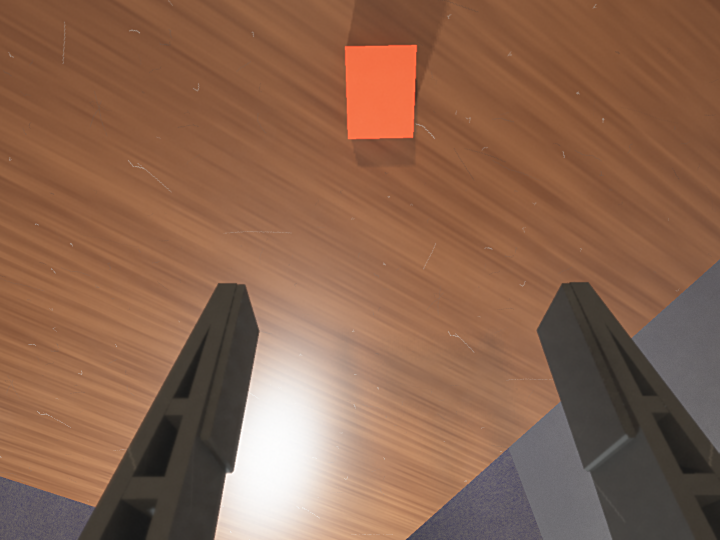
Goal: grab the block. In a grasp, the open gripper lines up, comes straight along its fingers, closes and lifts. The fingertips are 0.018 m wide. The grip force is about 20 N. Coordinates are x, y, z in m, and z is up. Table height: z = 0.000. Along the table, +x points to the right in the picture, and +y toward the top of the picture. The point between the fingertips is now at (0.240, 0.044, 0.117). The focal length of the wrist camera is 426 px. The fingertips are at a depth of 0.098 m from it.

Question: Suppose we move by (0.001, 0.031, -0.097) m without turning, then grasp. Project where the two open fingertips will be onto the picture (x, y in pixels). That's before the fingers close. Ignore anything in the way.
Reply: (298, 110) and (469, 110)

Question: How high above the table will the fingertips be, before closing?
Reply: 0.020 m

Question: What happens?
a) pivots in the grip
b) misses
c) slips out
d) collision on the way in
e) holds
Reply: e
